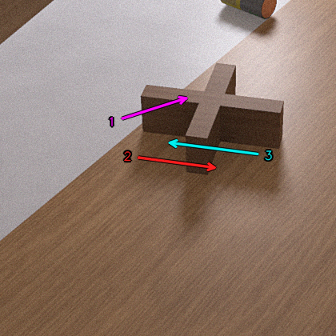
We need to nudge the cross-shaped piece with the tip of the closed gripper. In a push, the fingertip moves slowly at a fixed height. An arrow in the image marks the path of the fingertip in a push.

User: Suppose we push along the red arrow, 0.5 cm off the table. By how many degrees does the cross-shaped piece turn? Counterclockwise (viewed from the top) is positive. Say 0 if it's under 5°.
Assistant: 20
